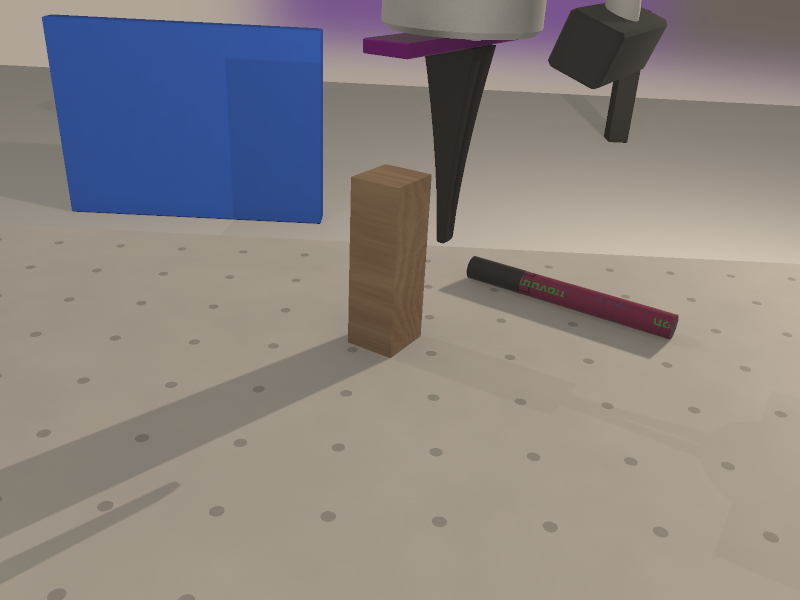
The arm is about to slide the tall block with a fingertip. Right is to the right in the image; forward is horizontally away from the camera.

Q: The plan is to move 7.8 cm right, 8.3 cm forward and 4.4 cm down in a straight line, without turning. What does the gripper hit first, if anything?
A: Nothing
